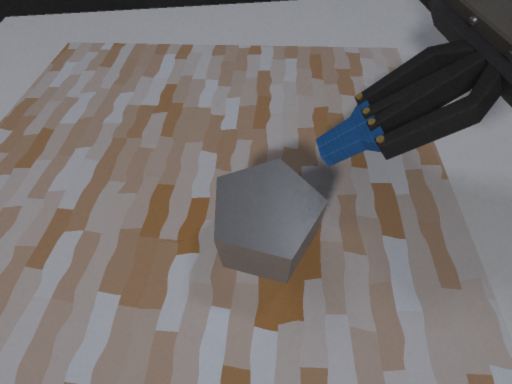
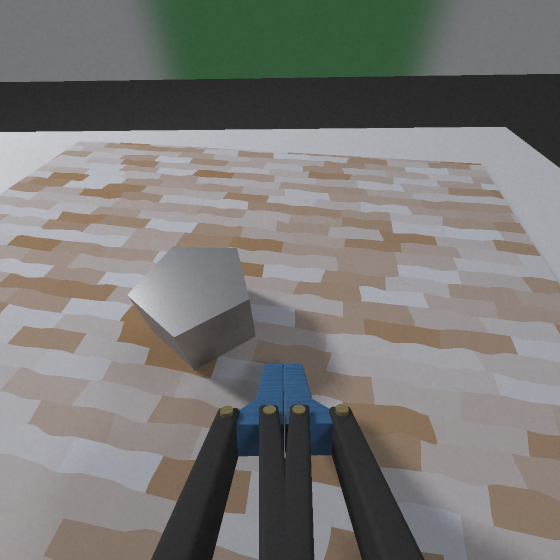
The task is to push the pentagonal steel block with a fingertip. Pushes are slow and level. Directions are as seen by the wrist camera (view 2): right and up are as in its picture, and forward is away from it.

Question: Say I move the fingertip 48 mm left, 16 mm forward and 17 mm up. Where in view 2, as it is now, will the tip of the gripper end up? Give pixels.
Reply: (195, 334)

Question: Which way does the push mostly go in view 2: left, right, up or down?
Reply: left

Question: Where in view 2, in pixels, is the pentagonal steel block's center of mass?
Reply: (201, 302)

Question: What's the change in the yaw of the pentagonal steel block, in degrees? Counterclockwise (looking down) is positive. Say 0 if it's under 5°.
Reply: -22
